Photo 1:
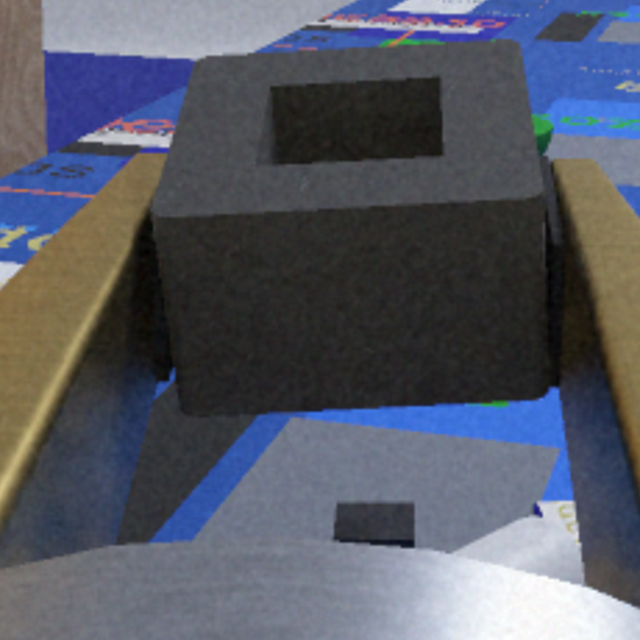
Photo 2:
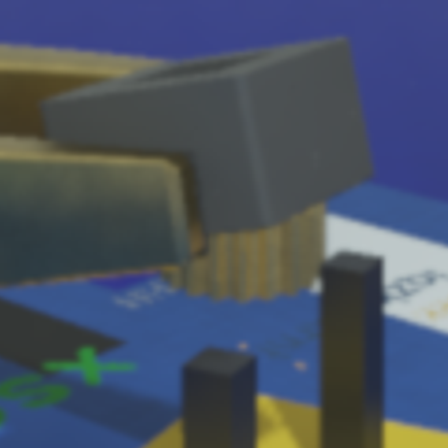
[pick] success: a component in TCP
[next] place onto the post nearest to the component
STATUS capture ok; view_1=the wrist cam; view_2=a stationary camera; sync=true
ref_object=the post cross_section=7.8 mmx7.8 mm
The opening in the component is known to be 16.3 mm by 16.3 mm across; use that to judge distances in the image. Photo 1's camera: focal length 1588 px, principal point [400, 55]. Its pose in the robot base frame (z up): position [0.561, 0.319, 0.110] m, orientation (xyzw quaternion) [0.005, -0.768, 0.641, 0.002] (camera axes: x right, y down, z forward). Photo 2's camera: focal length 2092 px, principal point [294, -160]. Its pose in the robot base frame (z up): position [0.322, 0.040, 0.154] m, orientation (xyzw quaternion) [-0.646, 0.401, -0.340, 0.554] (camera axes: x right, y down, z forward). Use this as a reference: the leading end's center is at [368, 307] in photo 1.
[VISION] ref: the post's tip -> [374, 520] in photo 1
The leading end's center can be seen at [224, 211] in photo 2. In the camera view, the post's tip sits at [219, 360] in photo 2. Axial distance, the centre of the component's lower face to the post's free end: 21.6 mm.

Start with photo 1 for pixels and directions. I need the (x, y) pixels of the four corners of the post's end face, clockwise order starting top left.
[336, 501], [414, 502], [414, 539], [332, 538]
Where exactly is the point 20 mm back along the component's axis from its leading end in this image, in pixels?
[352, 121]
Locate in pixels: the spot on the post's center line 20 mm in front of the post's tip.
[375, 325]
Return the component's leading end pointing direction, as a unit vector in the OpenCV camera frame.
[0.06, 0.91, 0.41]
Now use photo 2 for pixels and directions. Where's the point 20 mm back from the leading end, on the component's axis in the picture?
[197, 70]
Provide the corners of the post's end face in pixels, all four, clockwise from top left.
[181, 365], [208, 345], [257, 355], [230, 375]
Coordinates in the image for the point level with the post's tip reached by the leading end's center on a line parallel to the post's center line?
[226, 359]
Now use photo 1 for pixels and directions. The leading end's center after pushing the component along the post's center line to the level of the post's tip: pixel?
[366, 517]
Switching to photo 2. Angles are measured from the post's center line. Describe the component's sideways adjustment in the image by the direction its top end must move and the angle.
Right, 10°
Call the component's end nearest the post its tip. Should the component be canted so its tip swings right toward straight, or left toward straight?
Left
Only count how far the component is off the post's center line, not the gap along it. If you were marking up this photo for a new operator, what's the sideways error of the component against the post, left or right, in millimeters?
Right, 1.0 mm
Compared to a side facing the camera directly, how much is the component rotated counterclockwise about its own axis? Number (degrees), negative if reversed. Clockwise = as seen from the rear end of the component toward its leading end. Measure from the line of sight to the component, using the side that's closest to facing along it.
-31
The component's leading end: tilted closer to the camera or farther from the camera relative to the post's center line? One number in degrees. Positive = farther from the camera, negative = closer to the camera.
-10
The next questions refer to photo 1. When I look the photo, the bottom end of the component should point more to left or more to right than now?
left
